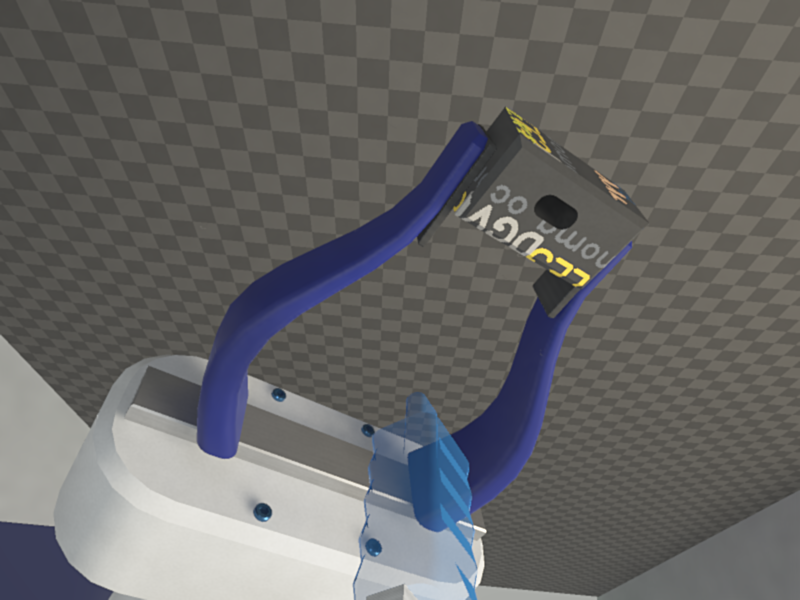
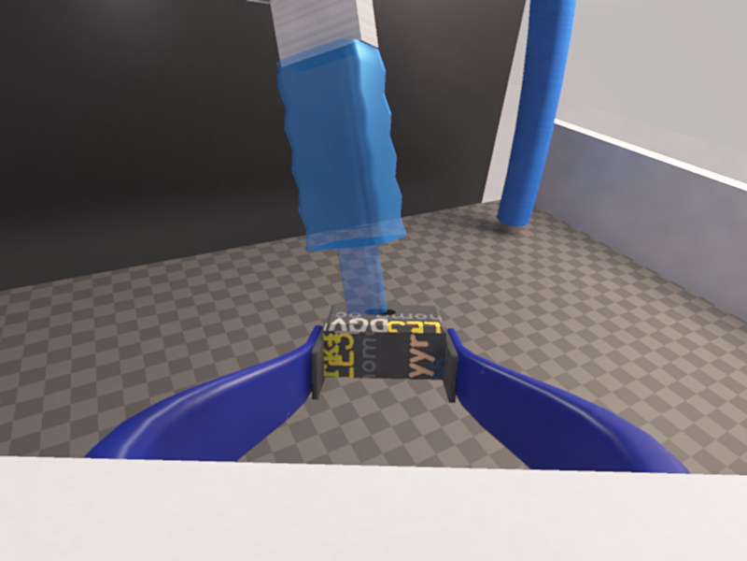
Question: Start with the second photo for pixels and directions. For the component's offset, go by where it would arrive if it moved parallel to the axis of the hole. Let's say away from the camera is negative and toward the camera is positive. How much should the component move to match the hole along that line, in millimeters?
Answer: -47.7 mm

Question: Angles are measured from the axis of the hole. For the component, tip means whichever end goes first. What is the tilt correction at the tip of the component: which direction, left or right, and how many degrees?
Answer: Left, 9°

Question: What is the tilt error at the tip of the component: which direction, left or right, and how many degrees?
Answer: Right, 9°

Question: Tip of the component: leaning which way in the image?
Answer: Right

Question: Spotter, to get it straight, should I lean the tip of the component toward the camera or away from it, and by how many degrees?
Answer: Away from the camera, 5°

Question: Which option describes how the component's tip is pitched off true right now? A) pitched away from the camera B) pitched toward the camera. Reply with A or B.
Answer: B

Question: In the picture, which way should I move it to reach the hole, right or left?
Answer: right

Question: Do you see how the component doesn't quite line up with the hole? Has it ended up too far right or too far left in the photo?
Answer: It's ended up too far left.

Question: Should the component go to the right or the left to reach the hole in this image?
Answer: The right
